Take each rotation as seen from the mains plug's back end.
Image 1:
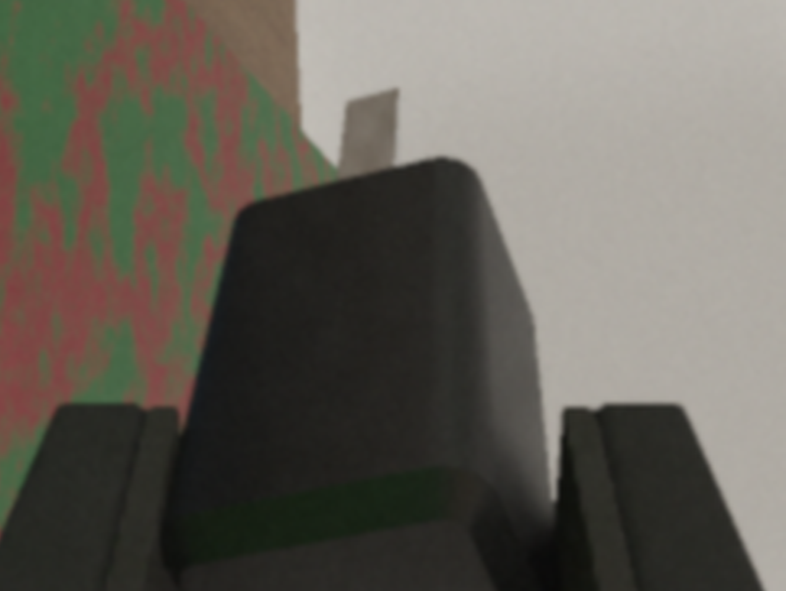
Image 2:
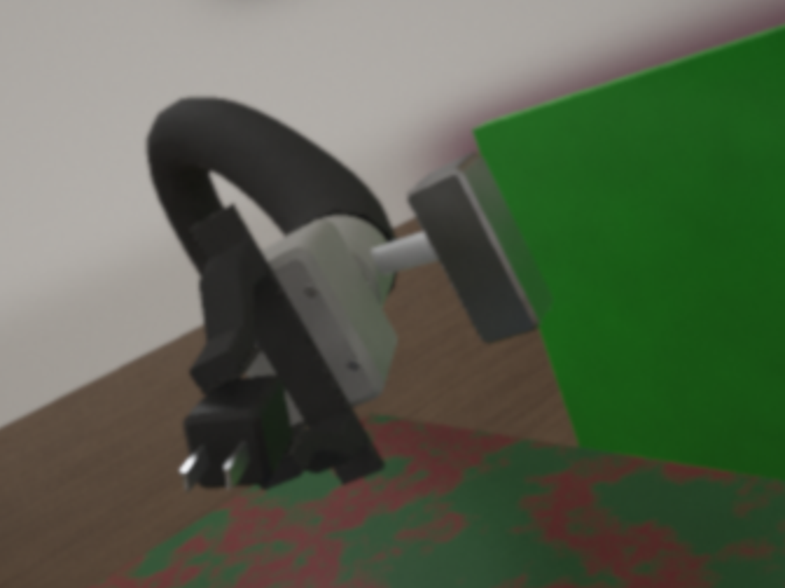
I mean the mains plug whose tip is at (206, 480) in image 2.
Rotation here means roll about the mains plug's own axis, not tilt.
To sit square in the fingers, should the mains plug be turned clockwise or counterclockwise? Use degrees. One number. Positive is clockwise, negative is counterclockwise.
19
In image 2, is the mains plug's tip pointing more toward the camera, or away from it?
toward
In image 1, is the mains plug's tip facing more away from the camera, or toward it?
away
